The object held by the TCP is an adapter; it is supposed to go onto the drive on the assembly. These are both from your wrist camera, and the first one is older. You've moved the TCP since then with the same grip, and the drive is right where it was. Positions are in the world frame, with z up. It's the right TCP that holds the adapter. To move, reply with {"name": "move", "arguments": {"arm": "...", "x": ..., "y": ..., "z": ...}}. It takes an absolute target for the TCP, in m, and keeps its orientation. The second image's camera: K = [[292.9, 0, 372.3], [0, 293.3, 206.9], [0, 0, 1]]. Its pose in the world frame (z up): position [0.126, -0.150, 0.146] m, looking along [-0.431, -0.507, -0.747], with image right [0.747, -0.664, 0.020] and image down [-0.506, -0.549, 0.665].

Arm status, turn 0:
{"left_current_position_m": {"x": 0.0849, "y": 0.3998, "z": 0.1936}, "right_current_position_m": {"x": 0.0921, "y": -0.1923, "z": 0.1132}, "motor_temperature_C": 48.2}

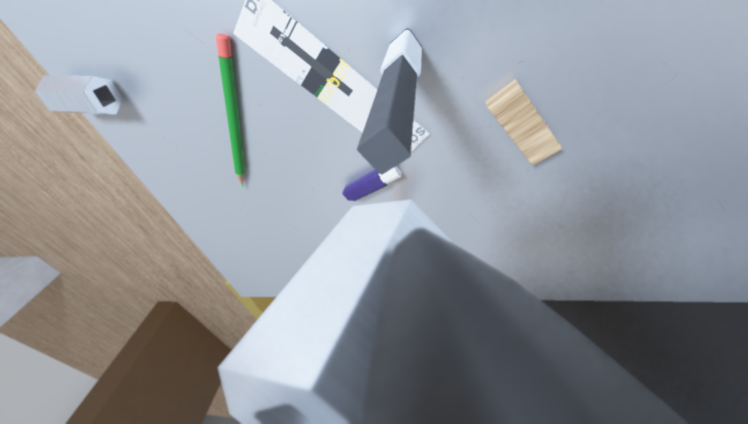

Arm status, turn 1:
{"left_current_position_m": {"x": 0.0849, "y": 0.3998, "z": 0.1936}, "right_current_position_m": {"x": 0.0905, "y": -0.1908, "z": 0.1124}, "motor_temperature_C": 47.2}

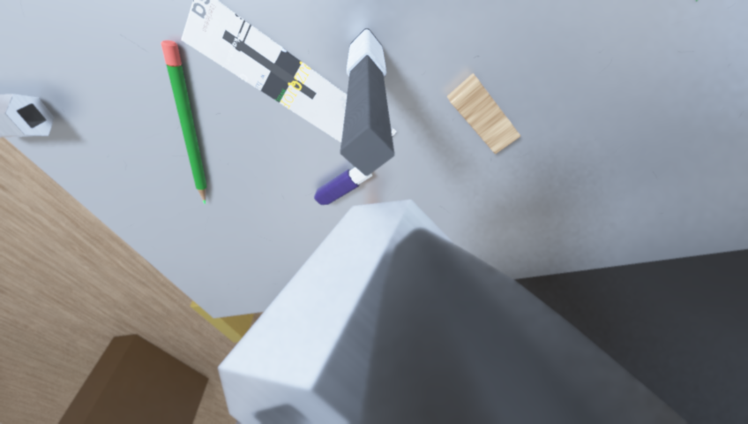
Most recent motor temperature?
47.2 C
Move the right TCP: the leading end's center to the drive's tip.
{"name": "move", "arguments": {"arm": "right", "x": 0.0905, "y": -0.1806, "z": 0.0807}}
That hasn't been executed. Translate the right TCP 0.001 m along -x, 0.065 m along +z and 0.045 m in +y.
{"name": "move", "arguments": {"arm": "right", "x": 0.0895, "y": -0.1458, "z": 0.1774}}
